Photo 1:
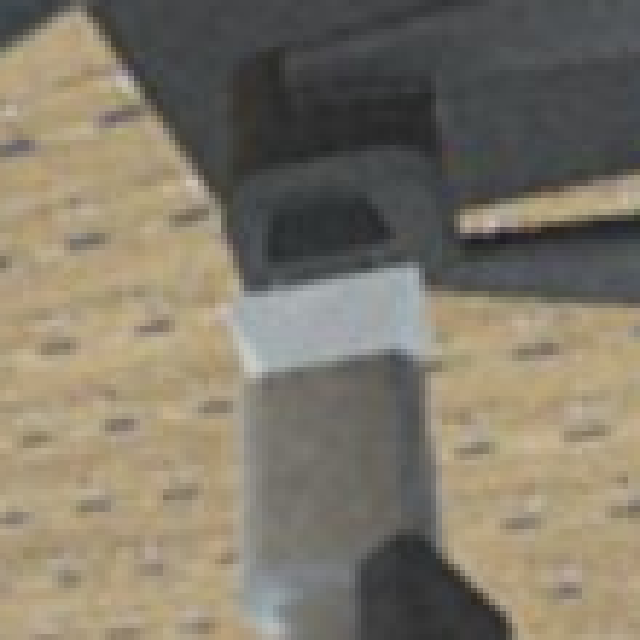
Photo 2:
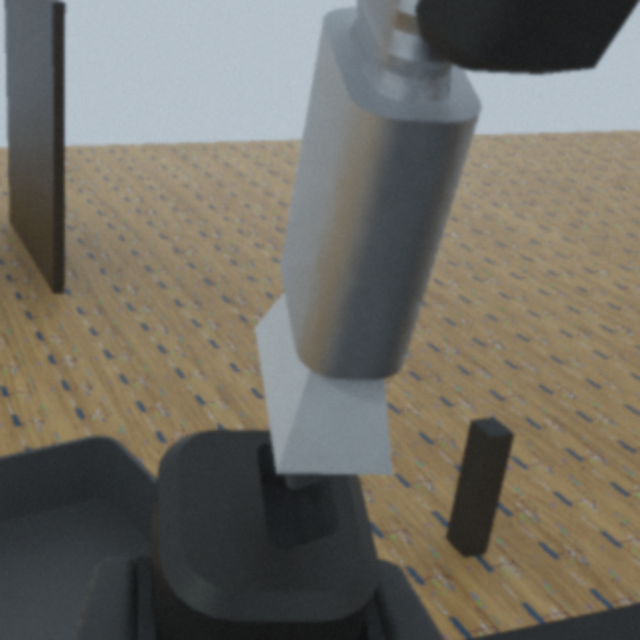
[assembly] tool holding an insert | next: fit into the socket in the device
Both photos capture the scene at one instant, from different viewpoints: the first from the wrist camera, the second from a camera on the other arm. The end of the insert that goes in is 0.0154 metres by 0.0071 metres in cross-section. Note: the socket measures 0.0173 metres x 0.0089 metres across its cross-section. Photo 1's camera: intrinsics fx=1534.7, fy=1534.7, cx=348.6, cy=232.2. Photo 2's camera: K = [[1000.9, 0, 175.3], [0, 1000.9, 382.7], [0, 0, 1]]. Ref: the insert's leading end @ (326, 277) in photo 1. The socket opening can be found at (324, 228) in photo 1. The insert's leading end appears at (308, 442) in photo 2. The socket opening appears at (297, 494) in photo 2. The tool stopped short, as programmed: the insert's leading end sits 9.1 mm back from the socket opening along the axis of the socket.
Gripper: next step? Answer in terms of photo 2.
It's lined up and straight, so push it straight in.
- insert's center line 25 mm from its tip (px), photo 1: (336, 427)
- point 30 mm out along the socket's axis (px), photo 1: (336, 399)
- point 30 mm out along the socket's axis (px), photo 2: (342, 304)
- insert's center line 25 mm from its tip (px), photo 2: (348, 271)
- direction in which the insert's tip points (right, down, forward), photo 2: [-0.07, 0.73, 0.68]
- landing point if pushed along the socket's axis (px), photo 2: (296, 493)
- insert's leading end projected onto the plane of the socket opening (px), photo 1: (323, 229)
